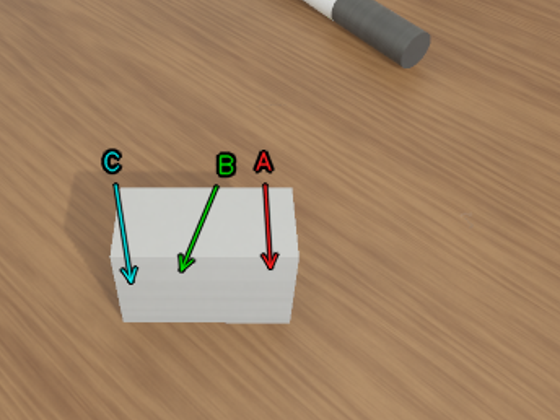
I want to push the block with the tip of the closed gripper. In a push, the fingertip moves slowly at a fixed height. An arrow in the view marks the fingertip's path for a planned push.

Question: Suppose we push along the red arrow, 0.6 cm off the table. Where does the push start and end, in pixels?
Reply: From (265, 185) to (270, 267)

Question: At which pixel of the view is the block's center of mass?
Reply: (206, 256)

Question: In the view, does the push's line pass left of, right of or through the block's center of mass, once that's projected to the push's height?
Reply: Right of it

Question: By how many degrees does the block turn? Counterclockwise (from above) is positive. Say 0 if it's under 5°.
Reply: -27
